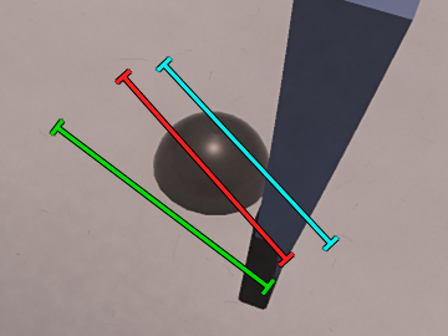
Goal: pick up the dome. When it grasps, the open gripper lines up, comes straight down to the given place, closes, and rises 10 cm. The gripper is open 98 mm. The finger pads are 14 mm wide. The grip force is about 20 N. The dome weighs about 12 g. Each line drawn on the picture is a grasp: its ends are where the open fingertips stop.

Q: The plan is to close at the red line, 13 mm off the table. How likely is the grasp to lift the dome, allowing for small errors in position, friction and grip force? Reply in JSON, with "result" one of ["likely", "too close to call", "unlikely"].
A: {"result": "unlikely"}
